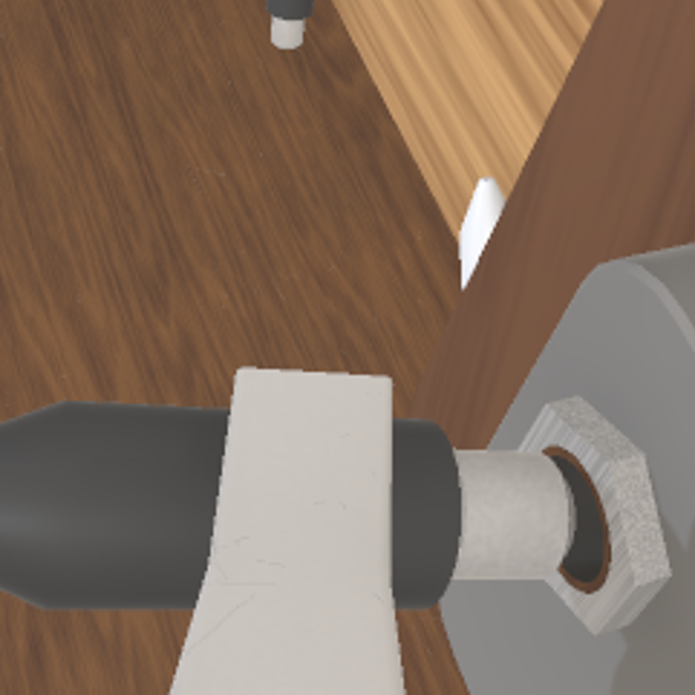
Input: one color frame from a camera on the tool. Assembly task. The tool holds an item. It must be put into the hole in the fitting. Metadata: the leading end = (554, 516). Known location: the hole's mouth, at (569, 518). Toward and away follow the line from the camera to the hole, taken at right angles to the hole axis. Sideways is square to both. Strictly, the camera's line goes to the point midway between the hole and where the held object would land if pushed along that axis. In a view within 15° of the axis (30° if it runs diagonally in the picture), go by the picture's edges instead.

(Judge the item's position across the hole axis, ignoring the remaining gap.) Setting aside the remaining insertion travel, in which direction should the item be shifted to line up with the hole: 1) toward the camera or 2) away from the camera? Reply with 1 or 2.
2
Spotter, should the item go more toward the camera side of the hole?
No
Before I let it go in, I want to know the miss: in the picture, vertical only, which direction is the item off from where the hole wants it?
Up
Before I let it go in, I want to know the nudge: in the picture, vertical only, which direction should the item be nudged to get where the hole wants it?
Down
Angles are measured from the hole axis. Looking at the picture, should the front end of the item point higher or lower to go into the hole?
higher
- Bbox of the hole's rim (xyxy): [537, 456, 604, 582]
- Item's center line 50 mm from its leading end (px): (31, 502)
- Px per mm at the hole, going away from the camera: 4.8
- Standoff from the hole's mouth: 2.8 mm
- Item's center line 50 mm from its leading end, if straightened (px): (33, 667)
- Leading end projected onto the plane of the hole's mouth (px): (578, 509)
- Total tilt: 15 degrees
